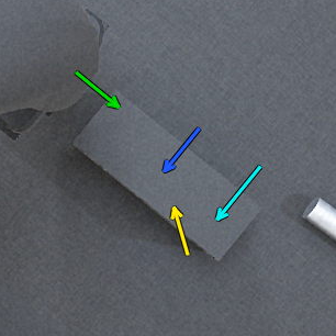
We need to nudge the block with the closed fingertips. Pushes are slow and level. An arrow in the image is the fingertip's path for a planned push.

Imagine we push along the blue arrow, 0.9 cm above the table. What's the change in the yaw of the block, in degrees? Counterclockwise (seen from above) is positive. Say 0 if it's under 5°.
0
